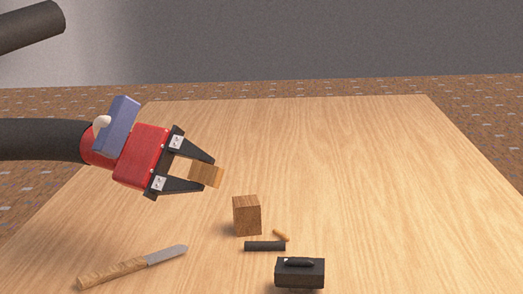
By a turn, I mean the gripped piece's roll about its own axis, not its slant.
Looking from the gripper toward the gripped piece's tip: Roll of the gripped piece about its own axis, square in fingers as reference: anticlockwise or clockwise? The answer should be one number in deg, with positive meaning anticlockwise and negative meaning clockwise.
-11

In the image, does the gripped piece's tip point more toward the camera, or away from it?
Toward
